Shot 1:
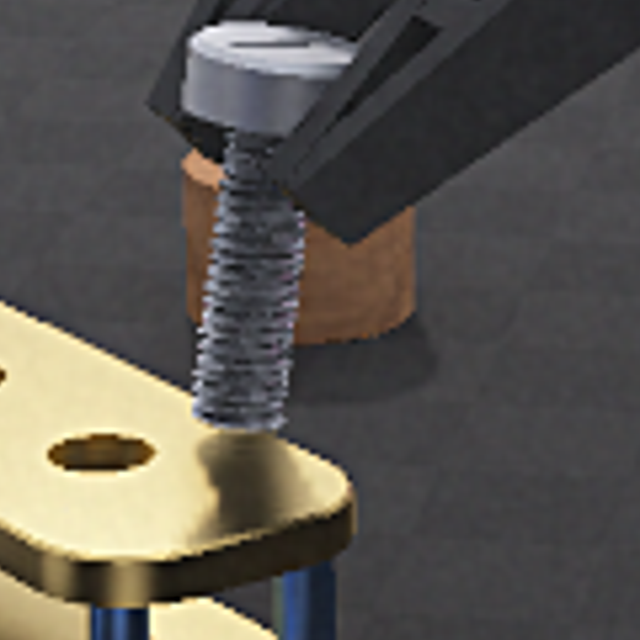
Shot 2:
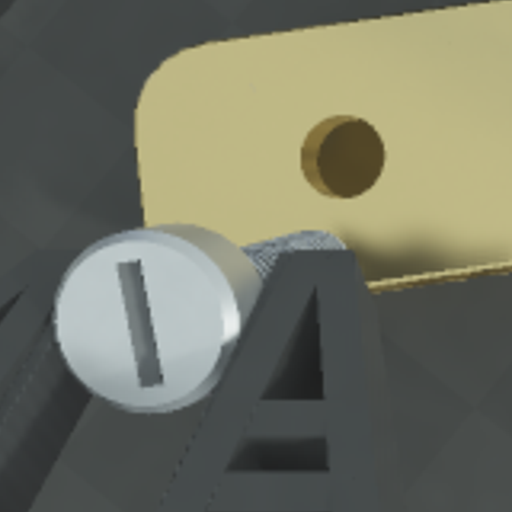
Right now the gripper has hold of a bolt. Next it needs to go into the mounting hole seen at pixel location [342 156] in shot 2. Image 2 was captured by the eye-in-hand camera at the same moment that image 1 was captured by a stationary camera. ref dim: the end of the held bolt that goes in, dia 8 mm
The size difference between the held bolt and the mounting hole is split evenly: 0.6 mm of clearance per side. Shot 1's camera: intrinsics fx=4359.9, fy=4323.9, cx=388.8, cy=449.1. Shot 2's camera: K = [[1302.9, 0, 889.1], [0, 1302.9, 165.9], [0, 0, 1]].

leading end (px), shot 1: [236, 420]
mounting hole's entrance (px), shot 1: [101, 453]
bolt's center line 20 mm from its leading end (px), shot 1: [264, 192]
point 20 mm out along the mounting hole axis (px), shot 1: [94, 226]
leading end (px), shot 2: [316, 265]
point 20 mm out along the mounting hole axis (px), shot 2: [254, 139]
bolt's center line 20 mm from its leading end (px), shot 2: [220, 297]
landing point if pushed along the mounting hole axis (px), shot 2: [322, 265]
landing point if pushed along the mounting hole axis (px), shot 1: [236, 436]

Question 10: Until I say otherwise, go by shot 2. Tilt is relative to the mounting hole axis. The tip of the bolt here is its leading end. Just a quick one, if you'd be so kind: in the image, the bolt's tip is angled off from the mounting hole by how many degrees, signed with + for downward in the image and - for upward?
-8°

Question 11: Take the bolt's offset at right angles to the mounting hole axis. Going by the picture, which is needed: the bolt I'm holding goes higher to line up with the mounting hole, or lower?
higher

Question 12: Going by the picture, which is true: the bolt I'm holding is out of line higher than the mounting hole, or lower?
lower

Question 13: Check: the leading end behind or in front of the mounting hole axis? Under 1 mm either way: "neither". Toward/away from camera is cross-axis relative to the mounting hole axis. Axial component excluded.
neither

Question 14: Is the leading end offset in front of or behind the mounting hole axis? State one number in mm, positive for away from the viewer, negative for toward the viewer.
1

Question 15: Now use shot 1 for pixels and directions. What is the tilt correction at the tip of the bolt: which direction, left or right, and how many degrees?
Right, 8°

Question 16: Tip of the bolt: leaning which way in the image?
Left
